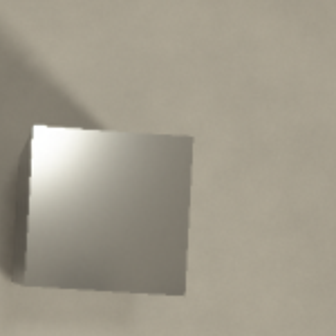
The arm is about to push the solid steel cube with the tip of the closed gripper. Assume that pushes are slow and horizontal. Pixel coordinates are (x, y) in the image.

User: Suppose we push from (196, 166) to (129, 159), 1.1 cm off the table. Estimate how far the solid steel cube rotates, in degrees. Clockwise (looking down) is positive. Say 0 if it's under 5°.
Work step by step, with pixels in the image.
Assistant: In the image, it goes mostly left.
The center of mass is at (91, 218). Projected to the push's height, it's at (82, 221).
The push's line passes above the center of mass.
Pushing left, above the center of mass, turns it counterclockwise.
Answer: -13
